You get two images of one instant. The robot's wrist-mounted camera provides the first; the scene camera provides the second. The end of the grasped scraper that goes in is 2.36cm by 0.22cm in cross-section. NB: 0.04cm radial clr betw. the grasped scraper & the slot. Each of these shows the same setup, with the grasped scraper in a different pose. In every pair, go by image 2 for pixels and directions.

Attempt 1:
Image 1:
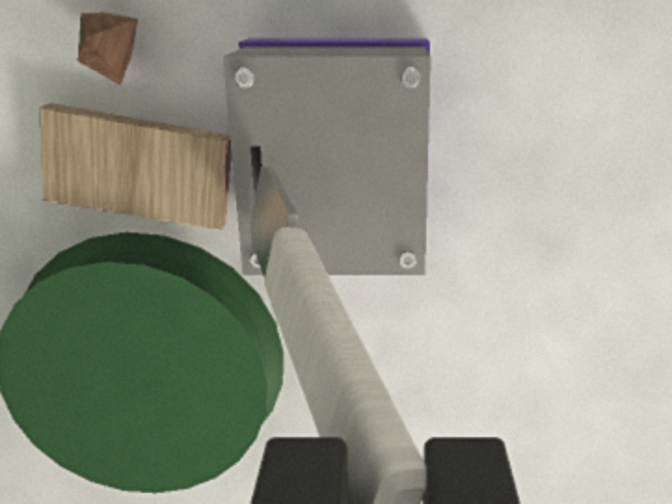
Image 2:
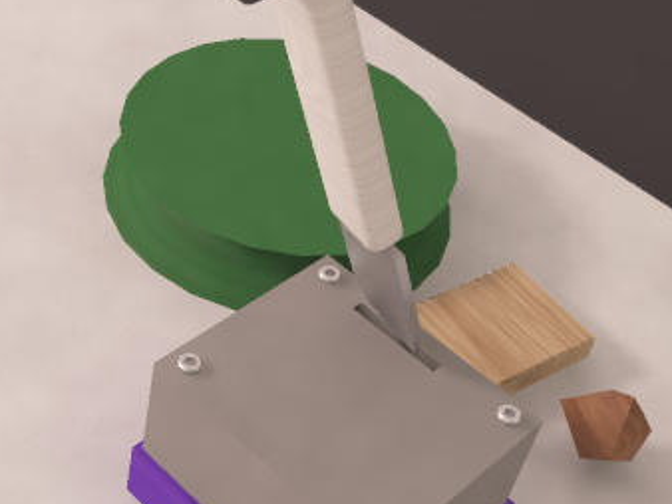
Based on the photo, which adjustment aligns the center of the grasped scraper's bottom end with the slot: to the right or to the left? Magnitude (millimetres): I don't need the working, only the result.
1.6 mm right
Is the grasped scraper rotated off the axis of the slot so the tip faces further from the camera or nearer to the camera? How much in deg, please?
13° further
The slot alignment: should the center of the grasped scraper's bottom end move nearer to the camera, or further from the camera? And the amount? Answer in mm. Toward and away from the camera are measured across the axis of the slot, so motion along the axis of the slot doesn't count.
1.0 mm nearer
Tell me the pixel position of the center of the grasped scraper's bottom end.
x=392, y=324

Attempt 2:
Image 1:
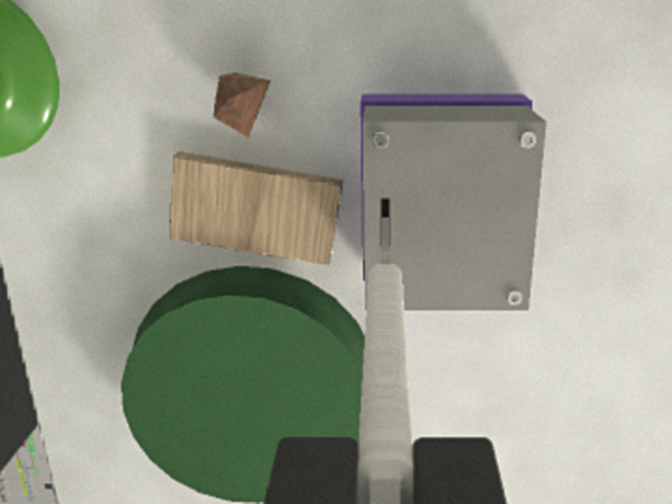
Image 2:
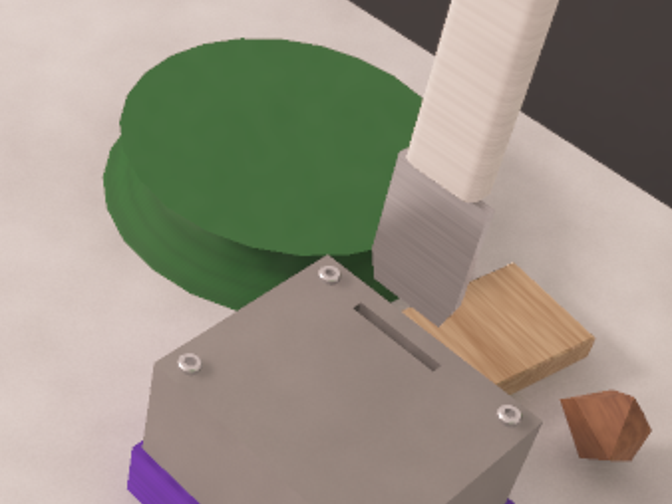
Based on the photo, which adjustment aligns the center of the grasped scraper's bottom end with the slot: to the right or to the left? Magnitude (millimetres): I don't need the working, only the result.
0.0 mm
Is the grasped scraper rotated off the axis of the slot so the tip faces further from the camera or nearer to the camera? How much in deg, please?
0°
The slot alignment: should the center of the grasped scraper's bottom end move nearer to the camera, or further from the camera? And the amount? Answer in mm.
0.0 mm
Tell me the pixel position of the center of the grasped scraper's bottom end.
x=407, y=301

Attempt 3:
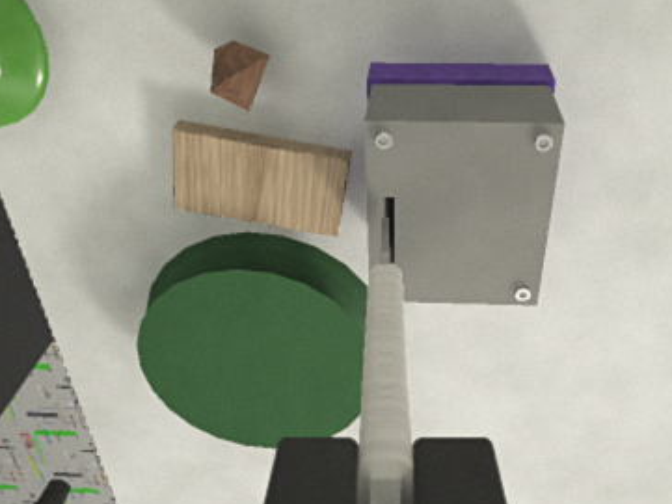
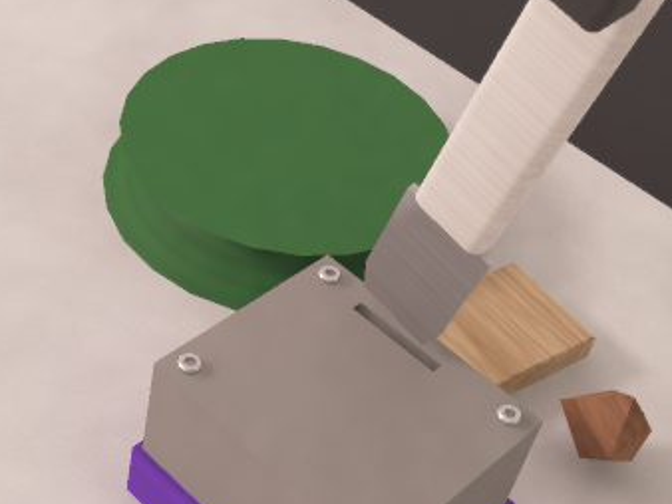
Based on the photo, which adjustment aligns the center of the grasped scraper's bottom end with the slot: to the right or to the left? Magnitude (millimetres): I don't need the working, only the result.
2.0 mm right
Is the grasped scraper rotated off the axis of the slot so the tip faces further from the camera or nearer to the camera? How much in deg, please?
9° further
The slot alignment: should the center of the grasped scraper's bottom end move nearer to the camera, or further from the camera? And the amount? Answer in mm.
2.3 mm nearer
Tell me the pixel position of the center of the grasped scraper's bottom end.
x=393, y=313
